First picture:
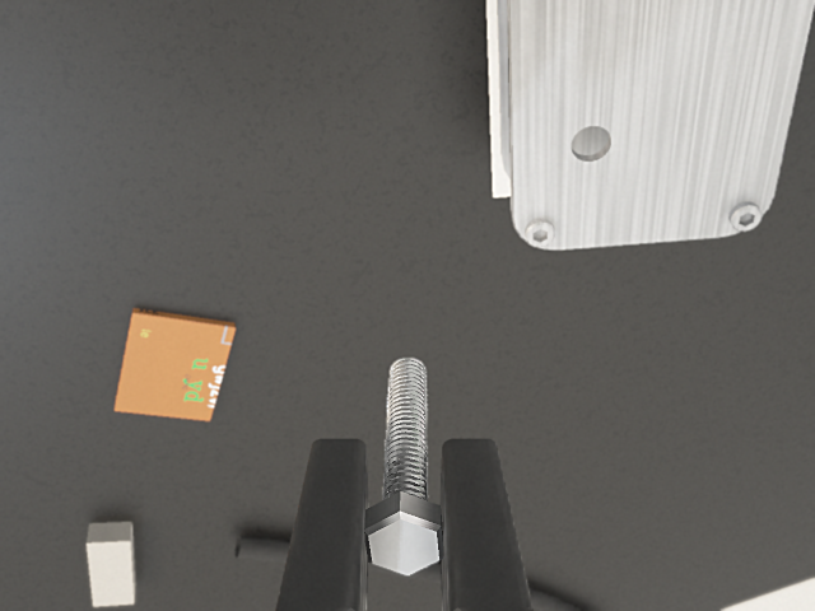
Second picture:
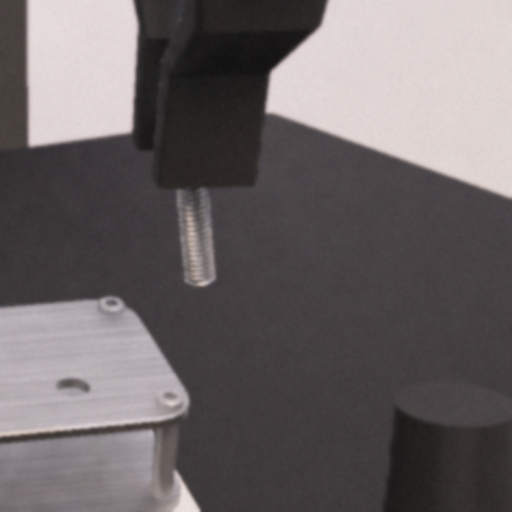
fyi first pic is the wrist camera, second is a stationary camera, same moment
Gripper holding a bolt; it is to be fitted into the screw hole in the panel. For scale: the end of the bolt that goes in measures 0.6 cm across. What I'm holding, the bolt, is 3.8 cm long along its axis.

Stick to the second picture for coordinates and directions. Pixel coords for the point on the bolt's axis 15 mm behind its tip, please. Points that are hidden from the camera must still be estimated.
(194, 211)
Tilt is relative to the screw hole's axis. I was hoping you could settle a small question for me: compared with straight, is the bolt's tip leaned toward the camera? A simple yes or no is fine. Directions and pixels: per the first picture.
No
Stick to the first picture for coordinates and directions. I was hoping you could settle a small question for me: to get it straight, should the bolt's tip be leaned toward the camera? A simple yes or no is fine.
Yes
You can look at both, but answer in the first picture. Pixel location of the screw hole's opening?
(591, 144)
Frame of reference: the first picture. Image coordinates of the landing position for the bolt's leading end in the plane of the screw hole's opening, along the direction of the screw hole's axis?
(407, 213)
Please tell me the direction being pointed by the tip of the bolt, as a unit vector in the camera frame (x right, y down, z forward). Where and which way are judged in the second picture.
[0.16, 0.89, 0.42]
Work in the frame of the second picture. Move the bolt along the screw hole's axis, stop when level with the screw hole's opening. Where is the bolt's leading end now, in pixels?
(181, 476)
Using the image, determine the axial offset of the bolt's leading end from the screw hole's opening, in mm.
46 mm
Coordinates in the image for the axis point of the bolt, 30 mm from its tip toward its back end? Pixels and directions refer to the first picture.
(405, 503)
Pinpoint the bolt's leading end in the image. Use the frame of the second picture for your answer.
(200, 278)
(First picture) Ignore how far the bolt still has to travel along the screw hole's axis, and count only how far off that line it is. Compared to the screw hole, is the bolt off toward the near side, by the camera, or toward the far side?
Toward the far side, 8 mm.
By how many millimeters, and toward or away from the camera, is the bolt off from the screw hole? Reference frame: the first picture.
8 mm away from the camera.
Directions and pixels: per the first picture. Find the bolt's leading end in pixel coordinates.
(407, 371)
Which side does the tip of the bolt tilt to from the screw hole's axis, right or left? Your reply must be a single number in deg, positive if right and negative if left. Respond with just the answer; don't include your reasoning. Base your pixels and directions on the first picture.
-1
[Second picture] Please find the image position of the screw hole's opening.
(73, 387)
